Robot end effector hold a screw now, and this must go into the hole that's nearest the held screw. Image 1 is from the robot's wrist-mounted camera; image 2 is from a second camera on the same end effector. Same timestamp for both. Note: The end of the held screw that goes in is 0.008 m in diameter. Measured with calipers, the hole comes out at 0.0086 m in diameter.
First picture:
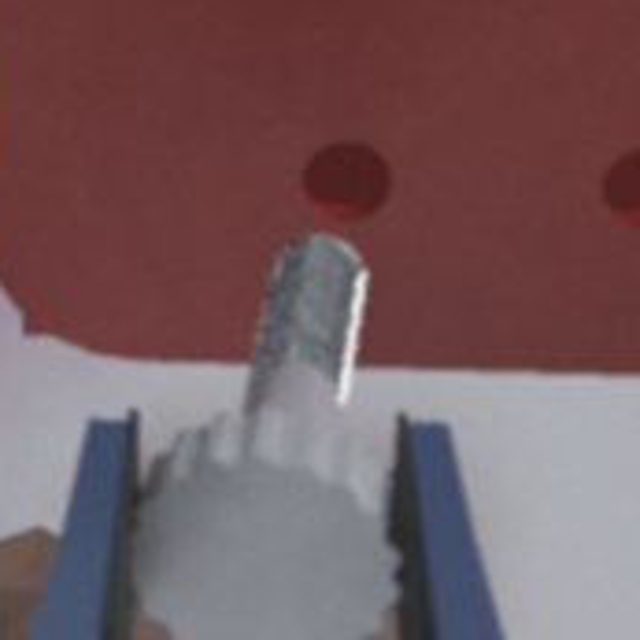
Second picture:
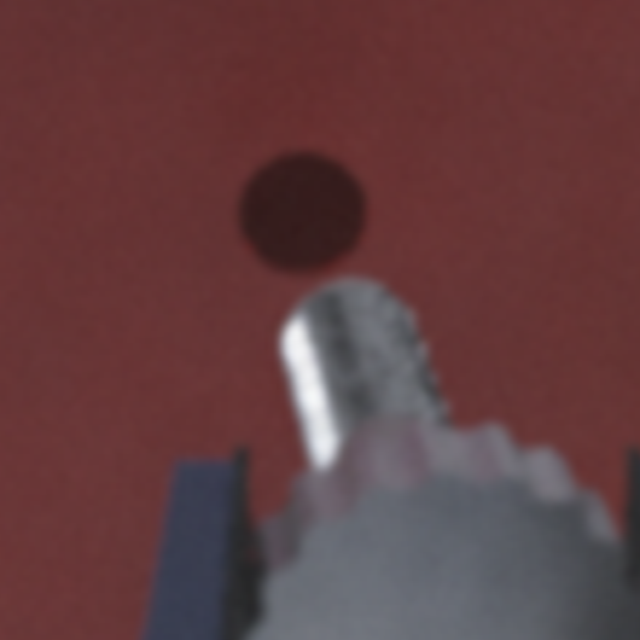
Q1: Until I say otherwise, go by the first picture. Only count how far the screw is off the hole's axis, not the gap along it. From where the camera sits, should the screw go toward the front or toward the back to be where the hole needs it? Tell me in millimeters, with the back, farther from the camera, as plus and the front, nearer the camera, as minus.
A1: +1.8 mm
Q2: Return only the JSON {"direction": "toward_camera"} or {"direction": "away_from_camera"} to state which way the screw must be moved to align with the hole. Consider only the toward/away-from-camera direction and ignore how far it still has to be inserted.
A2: {"direction": "away_from_camera"}
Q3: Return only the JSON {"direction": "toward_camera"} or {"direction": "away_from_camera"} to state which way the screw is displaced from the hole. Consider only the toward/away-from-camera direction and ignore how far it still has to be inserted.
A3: {"direction": "toward_camera"}
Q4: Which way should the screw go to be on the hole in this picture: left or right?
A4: right
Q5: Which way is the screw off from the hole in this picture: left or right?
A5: left
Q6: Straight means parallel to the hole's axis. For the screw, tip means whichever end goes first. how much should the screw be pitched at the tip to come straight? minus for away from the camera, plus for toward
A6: +2°
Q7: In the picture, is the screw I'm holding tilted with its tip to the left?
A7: No
